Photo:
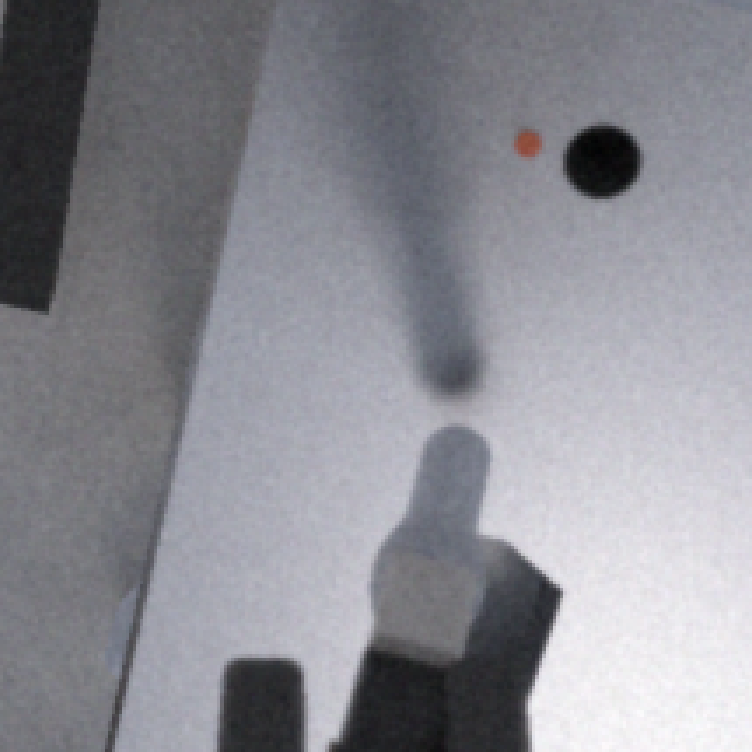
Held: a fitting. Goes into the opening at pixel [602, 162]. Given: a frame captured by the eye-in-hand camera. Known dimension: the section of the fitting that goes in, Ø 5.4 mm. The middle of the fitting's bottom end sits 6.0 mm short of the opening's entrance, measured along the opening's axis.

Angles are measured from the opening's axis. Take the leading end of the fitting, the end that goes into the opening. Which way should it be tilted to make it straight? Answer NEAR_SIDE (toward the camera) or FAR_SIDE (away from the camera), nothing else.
NEAR_SIDE
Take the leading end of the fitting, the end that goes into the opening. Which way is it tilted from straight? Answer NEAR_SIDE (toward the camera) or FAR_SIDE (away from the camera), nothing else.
FAR_SIDE
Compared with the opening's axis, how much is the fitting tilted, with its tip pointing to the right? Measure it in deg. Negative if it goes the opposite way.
4
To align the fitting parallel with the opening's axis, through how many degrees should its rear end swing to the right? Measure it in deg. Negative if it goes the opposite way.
4
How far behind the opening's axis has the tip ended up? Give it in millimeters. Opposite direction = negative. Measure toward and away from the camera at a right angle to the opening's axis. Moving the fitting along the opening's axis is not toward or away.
21.6
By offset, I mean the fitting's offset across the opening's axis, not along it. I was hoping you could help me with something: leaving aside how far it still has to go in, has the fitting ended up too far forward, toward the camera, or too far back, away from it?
back
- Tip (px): (456, 455)
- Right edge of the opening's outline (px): (641, 161)
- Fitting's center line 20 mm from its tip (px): (430, 568)
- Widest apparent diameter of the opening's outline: 79 px
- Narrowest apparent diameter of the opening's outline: 74 px
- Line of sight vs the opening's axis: 20 degrees
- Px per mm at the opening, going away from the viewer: 12.7
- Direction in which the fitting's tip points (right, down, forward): [0.12, -0.46, 0.88]
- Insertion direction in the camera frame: [0.05, -0.51, 0.86]
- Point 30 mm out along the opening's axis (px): (614, 325)
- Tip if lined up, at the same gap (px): (604, 191)
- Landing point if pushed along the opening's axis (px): (458, 421)
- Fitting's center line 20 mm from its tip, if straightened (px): (449, 583)
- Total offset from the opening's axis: 24.2 mm
